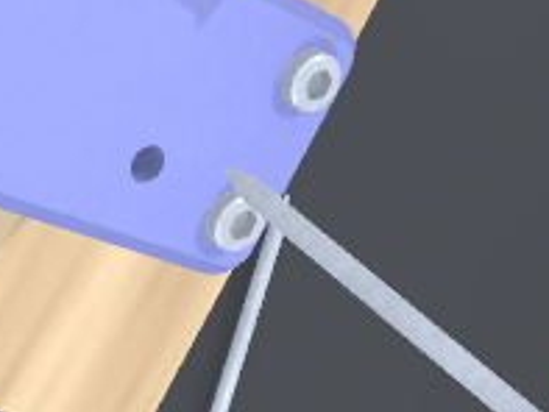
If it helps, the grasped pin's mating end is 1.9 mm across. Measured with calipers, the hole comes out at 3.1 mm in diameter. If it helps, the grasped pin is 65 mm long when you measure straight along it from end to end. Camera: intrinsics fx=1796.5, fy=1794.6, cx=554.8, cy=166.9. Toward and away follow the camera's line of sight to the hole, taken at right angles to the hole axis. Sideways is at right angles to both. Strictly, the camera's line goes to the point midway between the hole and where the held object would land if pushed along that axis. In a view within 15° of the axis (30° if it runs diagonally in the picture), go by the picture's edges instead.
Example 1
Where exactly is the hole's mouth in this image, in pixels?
(147, 164)

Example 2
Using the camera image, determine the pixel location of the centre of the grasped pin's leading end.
(224, 168)

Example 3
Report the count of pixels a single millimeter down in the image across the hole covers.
13.2

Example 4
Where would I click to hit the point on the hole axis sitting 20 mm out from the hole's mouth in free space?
(313, 277)

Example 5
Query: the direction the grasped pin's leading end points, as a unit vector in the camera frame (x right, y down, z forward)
[-0.71, -0.52, 0.48]

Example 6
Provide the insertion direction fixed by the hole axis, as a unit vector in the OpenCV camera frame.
[-0.71, -0.40, 0.58]

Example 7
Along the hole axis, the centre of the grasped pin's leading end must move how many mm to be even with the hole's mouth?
8.9 mm

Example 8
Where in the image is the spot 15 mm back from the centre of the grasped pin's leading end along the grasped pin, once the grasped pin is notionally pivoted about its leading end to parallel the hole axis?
(357, 255)

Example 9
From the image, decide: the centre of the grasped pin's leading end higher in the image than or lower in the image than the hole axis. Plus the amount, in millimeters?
2.9 mm higher

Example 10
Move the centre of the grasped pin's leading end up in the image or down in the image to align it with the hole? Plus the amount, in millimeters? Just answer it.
2.9 mm down

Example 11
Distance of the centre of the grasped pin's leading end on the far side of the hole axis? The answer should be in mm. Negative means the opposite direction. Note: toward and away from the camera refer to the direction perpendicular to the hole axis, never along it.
-2.1

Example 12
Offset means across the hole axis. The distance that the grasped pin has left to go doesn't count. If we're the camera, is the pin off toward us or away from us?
toward us

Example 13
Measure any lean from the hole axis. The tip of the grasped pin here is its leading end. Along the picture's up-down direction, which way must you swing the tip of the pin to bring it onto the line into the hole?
Downward

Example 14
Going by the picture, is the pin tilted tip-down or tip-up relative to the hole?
tip-up

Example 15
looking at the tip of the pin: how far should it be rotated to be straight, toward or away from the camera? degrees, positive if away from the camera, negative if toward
+7°

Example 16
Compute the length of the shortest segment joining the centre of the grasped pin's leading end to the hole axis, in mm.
3.6
